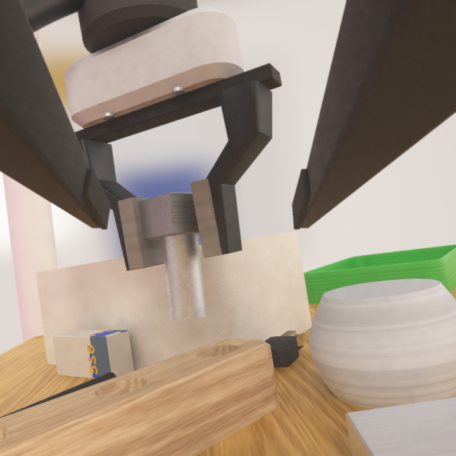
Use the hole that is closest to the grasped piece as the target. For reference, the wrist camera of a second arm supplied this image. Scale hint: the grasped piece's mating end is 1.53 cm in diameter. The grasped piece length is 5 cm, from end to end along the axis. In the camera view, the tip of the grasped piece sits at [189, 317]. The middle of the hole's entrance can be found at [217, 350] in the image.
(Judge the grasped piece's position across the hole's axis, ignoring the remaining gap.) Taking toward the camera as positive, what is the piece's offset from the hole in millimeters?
-11 mm
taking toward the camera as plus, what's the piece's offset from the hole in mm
-11 mm
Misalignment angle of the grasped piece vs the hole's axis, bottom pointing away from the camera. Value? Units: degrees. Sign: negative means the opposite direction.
-1
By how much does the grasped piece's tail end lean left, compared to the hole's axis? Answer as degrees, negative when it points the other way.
-2
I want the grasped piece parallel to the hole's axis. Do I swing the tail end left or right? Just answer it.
left
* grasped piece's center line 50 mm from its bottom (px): [175, 198]
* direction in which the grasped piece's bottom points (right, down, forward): [0.12, 0.99, -0.06]
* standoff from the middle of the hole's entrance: 13 mm
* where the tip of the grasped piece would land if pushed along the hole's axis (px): [193, 348]
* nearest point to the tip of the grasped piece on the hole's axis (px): [212, 317]
